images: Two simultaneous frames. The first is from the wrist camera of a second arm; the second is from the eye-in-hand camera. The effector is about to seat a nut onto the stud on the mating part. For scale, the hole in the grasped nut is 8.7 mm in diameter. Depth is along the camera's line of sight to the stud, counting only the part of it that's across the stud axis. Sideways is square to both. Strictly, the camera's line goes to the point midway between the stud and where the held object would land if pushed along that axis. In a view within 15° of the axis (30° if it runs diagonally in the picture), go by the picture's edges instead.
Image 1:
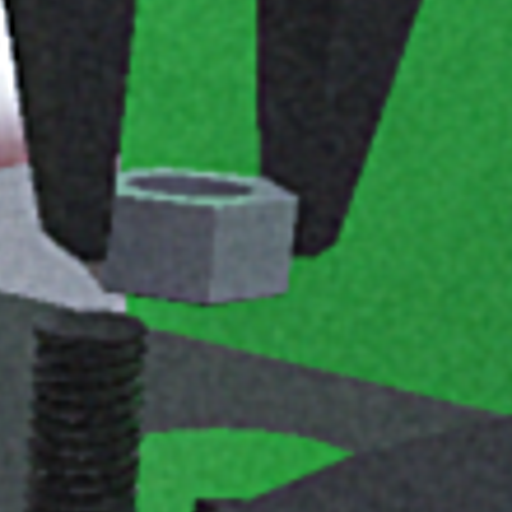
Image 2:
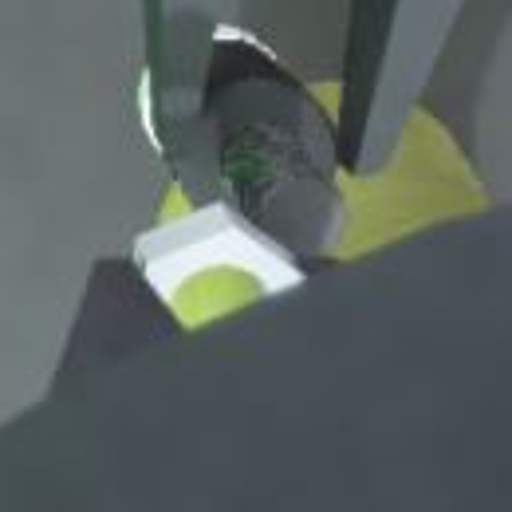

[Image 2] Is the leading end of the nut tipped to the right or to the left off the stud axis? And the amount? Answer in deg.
0 degrees

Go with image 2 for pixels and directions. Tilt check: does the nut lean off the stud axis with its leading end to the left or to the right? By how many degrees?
0 degrees

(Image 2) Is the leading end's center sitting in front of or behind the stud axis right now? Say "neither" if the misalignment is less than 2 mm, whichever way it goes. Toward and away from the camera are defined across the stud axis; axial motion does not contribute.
neither

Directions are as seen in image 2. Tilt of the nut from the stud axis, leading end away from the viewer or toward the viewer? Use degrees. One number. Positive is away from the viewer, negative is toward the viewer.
1

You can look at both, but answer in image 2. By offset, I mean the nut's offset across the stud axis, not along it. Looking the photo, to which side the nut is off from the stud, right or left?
Left
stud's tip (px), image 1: (90, 321)
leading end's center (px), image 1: (181, 281)
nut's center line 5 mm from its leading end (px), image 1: (187, 211)
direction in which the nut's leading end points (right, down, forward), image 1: [-0.04, 0.96, 0.28]
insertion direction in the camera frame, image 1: [-0.02, 0.96, 0.27]
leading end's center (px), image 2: (206, 285)
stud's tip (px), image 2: (303, 220)
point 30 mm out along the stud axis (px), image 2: (419, 378)
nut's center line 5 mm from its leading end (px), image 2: (216, 308)
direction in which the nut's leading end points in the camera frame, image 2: [-0.06, -0.24, 0.97]
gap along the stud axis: 1.3 mm
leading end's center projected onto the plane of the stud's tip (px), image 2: (203, 279)
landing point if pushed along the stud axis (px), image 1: (180, 300)
